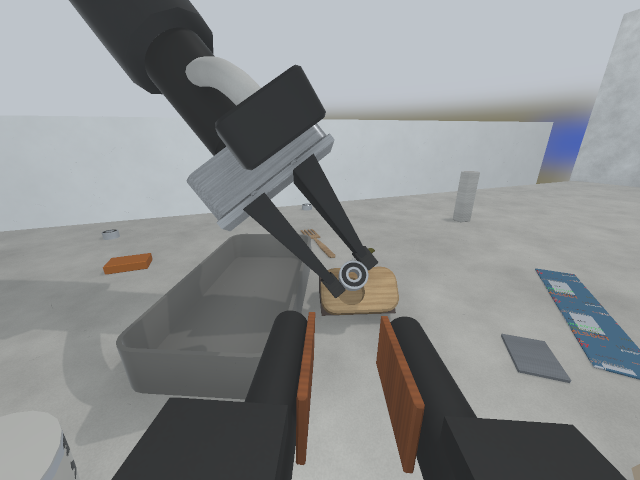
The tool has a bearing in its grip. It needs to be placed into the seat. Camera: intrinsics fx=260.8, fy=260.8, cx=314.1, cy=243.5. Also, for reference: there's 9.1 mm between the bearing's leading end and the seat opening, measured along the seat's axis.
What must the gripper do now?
Swing the bearing's back end 2° right, pivoting on its leading end. Shift the bearing 0.8 cm down in the image. Then slide it straight in.
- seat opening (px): [351, 290]
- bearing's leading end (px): [352, 277]
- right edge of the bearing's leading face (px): [366, 277]
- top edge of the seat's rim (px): [350, 277]
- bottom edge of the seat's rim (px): [351, 305]
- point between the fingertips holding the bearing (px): [355, 279]
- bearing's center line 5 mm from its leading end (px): [353, 275]
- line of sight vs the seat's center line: 13°
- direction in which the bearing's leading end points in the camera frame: [0.02, 0.32, 0.95]
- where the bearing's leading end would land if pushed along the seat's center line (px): [350, 279]
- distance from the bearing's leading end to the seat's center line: 0.8 cm
